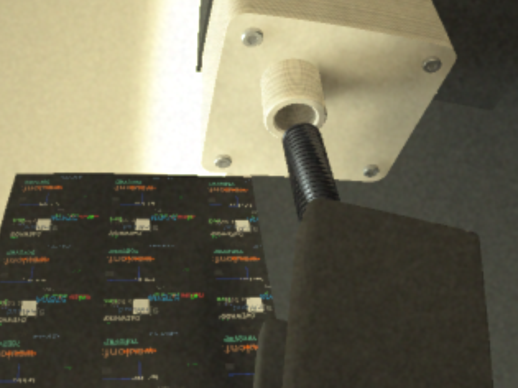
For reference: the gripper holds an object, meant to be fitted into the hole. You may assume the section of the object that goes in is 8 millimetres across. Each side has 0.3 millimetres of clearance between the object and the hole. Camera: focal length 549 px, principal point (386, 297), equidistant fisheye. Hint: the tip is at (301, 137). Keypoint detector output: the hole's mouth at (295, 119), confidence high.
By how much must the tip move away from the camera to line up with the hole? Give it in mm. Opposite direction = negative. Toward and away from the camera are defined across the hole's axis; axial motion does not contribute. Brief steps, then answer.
Tip at (301, 137), hole at (295, 119)
Gap along the axis ≈ 6.7 mm
Pushed straight in, it lands at (297, 113)
Its miss has a component of 5.6 px closer to the camera
Scale that way ≈ 3.32 px/mm
Offset = 5.6 / 3.32 = 1.7 mm
Answer: 1.7
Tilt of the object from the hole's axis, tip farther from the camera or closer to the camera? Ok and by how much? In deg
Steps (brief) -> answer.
If it were straight, the object would be seen about 48° from end-on
It's seen about 37° from end-on
Its tail end leans 48 - 37 = 11° closer to the camera, so its tip points farther from the camera
Answer: farther, 11°
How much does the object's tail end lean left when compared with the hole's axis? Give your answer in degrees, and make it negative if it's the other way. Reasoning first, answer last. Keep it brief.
Tip at (301, 137)
10 mm back along its center line: (309, 168)
If it were straight, that would be at (307, 176)
The difference has a component of 2.9 px right
At about 5.38 px/mm, that's 2.9 / 5.38 = 0.5 mm
Its tail end leans asin(0.5 / 10) = 3° that way, so its tip points left
Answer: -3
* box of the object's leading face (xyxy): [282, 121, 320, 152]
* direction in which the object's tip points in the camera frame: [-0.25, -0.79, 0.57]
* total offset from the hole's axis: 1.8 mm
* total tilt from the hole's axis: 12°
